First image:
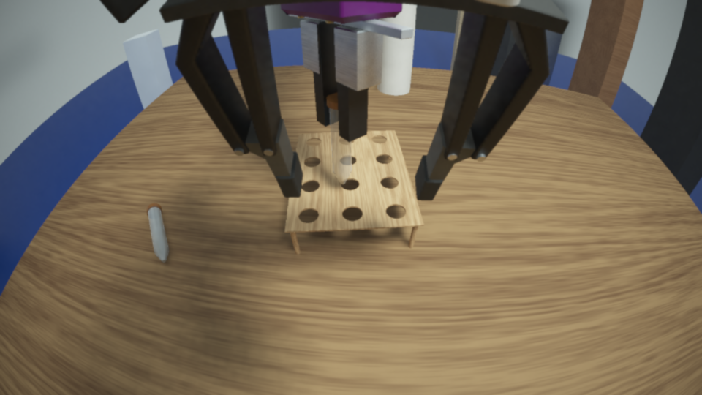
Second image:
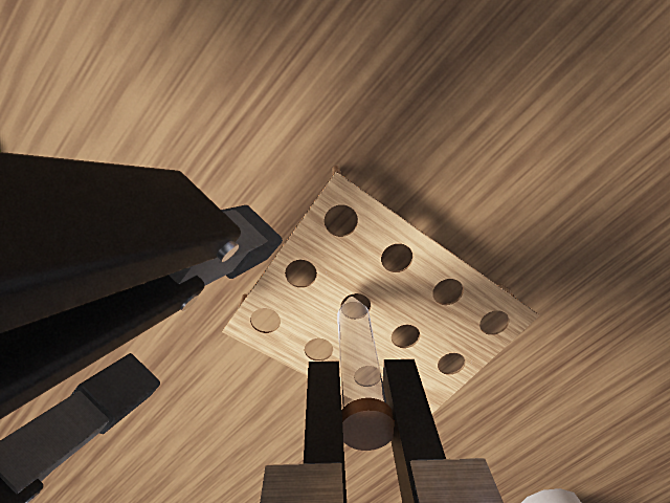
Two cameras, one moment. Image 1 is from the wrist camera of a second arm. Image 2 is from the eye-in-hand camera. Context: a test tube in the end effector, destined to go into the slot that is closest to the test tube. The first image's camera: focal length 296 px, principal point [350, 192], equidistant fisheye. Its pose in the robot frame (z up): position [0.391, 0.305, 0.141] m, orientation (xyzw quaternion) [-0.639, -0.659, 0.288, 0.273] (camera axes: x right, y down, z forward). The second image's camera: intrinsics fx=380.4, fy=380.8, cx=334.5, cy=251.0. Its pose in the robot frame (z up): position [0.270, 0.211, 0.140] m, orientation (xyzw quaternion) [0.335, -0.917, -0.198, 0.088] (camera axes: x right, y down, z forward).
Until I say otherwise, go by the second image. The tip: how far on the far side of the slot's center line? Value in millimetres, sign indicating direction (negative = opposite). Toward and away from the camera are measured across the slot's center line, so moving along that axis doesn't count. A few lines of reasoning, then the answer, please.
The second image: tip at [351, 299], slot at [355, 306]
The first image: tip at [342, 182], slot at [350, 184]
Let g be the gap along the axis, d the offset away from the second image's camera, and s the offset to the right in the second image
s ≈ -2.0 mm
In the second image it looks -4.1 mm out along the axis: 0.55 g + 0.83 d + 0.01 s = -4.1
In the first image it looks -6.9 mm across the axis (right is positive): 0.7 d - 0.71 s = -6.9
Solving: g = 10.5 mm, d = -11.9 mm
Final answer: -11.9

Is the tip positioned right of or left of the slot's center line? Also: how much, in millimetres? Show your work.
Tip at [351, 299], slot at [355, 306]
Gap along the axis ≈ 10.5 mm
Pushed straight in, it lands at [350, 290]
Its miss has a component of 3.3 px left
Scale that way ≈ 1.69 px/mm
Offset = 3.3 / 1.69 = 2.0 mm
Final answer: Left, 2.0 mm
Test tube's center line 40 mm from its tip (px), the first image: [341, 147]
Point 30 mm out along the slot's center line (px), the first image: [349, 159]
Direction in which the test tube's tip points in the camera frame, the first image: [0.01, 0.73, 0.68]
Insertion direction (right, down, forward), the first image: [0.01, 0.73, 0.68]
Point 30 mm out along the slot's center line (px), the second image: [360, 338]
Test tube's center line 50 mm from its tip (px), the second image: [359, 360]
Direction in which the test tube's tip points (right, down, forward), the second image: [-0.03, -0.42, 0.91]
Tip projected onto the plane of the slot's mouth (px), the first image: [343, 191]

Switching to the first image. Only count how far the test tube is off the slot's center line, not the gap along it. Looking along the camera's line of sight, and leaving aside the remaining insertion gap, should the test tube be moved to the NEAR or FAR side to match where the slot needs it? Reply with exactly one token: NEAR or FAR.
FAR
